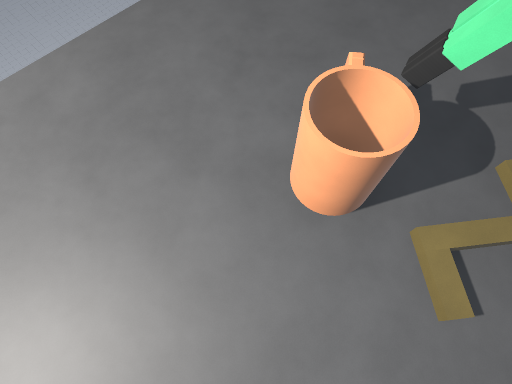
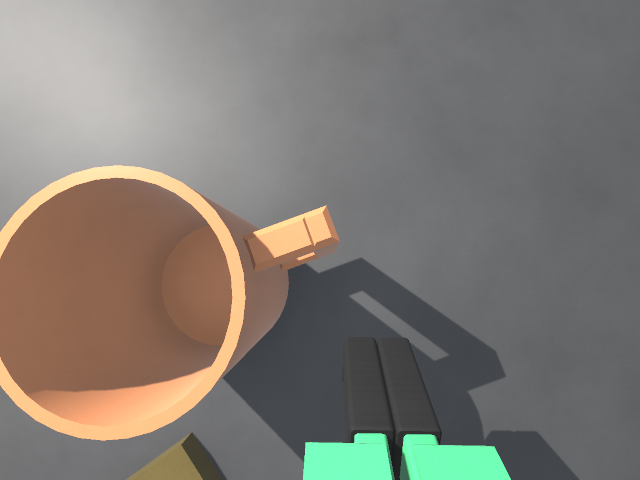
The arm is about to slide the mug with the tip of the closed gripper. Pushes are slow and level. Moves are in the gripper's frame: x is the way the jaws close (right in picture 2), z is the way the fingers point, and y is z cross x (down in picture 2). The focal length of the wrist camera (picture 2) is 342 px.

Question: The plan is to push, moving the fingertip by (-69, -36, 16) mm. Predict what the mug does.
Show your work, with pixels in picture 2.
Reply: The push goes from (374, 359) to (175, 239).
In picture 2, it goes mostly left.
The center of mass is at (206, 282). Projected to the push's height, it's at (176, 285).
The push's line passes above the center of mass.
Pushing left, above the center of mass, turns it counterclockwise.
Answer: It slides, and turns counterclockwise by about 25° (seen from above).
